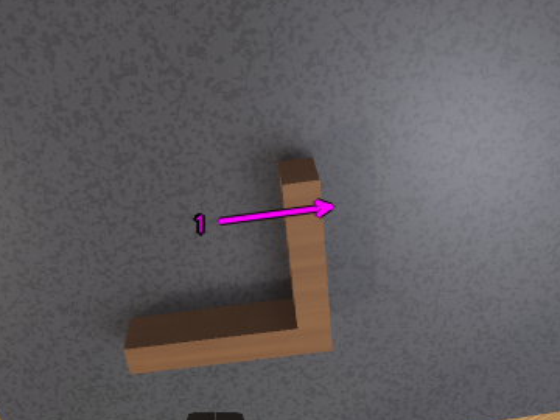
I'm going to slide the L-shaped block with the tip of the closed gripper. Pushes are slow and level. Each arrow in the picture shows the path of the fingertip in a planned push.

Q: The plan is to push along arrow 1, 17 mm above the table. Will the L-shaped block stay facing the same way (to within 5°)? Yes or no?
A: No
